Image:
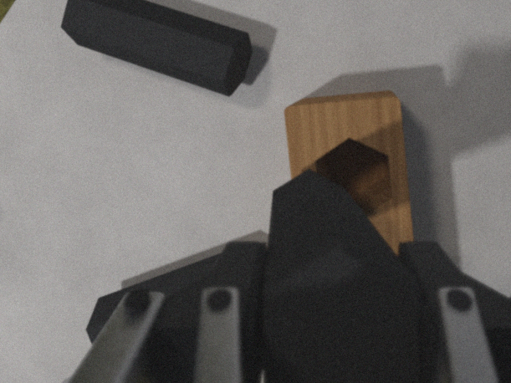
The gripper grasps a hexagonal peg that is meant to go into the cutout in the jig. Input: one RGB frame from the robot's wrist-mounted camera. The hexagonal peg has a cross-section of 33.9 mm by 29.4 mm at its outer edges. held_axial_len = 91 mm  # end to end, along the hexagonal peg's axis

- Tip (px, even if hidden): (309, 210)
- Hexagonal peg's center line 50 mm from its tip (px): (321, 256)
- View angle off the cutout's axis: 16°
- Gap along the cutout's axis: 13 mm
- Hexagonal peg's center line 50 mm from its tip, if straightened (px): (283, 274)
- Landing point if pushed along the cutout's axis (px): (313, 199)
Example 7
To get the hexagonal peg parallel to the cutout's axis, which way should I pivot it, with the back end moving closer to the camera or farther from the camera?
Farther
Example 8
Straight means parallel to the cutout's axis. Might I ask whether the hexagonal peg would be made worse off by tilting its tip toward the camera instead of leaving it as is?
No
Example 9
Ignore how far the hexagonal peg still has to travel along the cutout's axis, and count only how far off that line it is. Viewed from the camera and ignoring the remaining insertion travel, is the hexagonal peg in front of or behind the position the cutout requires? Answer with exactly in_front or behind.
behind
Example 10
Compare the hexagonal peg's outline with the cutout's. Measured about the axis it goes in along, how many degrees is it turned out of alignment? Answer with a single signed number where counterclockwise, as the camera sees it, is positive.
-5 degrees
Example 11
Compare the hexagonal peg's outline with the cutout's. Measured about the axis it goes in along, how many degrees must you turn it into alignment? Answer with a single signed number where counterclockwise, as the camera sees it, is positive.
+5 degrees
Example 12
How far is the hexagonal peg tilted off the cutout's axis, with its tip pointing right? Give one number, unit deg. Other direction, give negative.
-10
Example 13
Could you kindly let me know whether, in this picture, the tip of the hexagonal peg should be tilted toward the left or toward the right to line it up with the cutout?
The tip should be tilted toward the right.
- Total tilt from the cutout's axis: 14°
